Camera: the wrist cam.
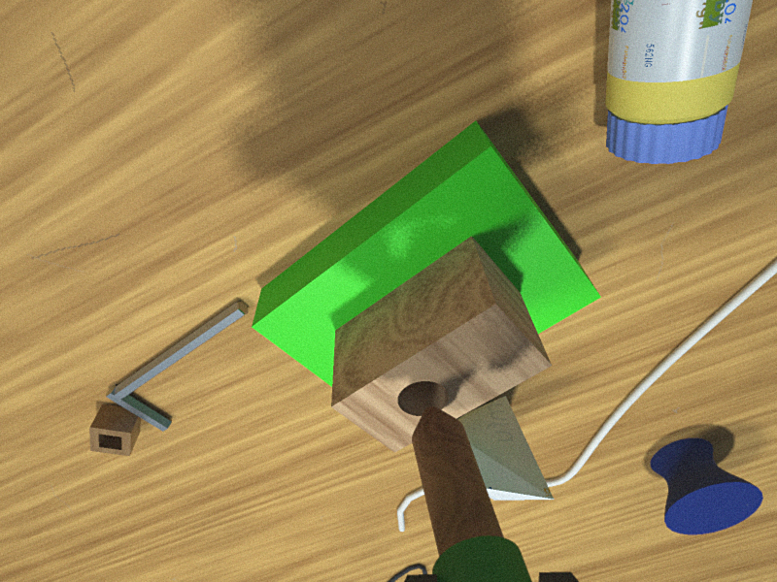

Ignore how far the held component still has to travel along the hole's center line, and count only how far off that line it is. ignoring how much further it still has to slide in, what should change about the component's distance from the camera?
make it closer
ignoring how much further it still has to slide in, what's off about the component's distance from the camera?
it's too far
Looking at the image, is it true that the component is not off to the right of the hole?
No
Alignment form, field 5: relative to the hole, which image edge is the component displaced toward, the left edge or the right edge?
Right edge
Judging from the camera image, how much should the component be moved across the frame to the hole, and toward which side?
2.0 mm toward the left
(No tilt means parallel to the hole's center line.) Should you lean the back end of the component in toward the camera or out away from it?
away
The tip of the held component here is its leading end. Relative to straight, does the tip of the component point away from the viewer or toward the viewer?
away
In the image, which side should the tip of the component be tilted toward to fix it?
Right
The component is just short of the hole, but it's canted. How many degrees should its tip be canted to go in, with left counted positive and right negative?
-6°
